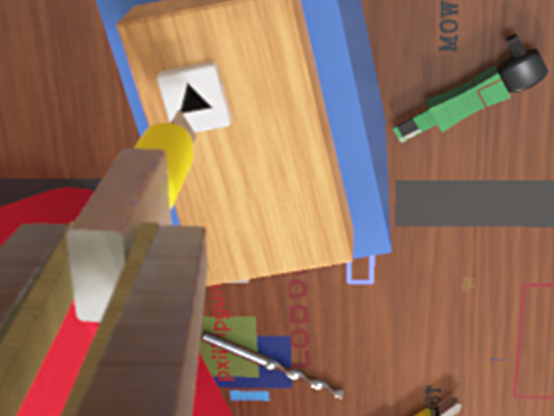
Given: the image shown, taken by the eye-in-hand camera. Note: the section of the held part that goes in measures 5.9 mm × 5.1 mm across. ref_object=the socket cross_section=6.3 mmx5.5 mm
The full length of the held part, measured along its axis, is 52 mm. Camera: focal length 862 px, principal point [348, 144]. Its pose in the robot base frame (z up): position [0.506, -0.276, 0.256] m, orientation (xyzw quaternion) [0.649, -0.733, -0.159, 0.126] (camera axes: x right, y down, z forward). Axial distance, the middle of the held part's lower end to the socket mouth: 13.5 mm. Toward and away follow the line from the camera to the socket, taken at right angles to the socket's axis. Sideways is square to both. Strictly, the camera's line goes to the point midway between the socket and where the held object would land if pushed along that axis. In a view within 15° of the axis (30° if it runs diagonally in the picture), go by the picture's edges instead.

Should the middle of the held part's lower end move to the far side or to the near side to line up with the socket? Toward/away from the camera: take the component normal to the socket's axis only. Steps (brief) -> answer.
Tip at [182, 121], socket at [193, 101]
Gap along the axis ≈ 13.5 mm
Pushed straight in, it lands at [196, 95]
Its miss has a component of 6.8 px to the near side
Scale that way ≈ 4.76 px/mm
Offset = 6.8 / 4.76 = 1.4 mm
Answer: far side
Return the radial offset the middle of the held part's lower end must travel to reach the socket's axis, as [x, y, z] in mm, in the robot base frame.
[-1.2, 0.8, 0.0]
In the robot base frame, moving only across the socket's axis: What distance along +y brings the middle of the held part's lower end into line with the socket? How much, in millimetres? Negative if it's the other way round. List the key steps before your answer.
Move right ≈ 0.0 mm, along [-0.60, -0.80, 0.00]
Move to the far side ≈ 1.4 mm, along [-0.80, 0.60, 0.00]
y: 0.0 × -0.8 + 1.4 × 0.6 = 0.8 mm
Answer: +0.8
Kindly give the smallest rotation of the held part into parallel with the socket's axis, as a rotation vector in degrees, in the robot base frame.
[0, 0, 0]
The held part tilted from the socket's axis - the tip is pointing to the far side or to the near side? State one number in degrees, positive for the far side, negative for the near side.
0
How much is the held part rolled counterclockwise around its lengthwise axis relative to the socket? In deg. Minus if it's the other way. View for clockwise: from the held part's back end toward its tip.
-13
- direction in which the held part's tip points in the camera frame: [0.02, -0.40, 0.92]
